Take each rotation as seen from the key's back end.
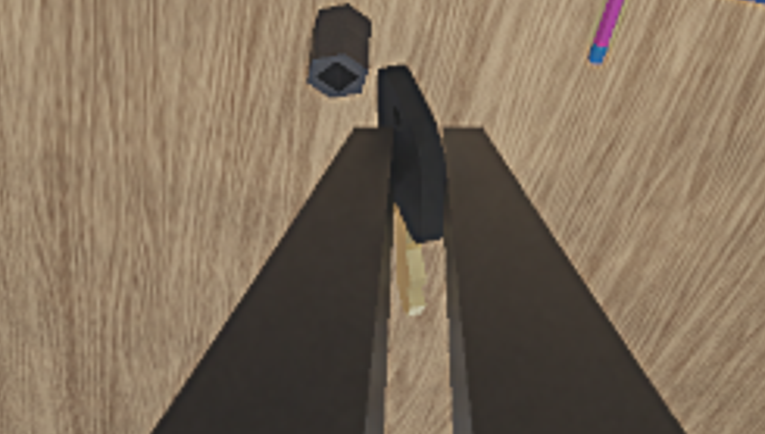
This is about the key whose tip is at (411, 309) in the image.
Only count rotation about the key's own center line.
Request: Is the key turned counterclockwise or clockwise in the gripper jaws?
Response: counterclockwise
